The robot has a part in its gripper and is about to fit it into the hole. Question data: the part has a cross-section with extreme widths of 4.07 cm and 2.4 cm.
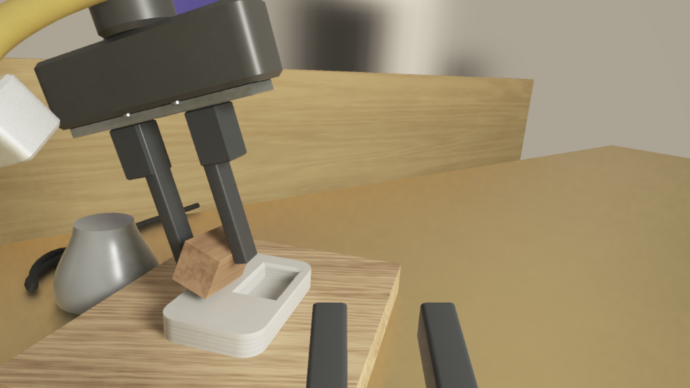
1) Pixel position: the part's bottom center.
(208, 277)
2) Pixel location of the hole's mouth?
(269, 279)
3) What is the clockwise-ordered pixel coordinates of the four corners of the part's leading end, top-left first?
(171, 279), (211, 258), (241, 275), (205, 300)
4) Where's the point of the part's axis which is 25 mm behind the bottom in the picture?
(221, 243)
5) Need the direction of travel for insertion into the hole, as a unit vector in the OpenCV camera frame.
[-0.06, 0.96, 0.28]
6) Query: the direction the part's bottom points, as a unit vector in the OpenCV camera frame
[-0.39, 0.87, 0.29]
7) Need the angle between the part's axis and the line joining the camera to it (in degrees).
58 degrees
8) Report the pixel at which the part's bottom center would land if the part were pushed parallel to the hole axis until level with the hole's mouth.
(209, 285)
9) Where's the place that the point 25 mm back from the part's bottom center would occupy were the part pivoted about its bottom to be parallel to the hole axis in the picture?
(208, 239)
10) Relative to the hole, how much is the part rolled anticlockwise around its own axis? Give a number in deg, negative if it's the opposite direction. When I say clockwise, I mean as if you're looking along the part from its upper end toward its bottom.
-4
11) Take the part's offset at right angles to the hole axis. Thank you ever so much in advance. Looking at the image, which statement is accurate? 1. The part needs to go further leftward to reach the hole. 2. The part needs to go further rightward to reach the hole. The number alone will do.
2
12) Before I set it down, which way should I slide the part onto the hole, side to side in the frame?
Right
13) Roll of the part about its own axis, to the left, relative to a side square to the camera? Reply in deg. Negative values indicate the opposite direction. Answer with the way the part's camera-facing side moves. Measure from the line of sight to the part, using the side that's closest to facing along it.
24
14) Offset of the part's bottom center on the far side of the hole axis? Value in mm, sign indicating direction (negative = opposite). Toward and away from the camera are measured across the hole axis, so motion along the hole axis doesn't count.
-4.6
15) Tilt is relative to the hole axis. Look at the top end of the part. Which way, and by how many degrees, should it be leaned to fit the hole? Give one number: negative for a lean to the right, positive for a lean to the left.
+19°
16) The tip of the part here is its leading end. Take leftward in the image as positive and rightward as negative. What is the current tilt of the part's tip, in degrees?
19°
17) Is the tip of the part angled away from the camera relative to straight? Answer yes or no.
yes
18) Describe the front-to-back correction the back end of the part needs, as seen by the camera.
Leaning away from the camera
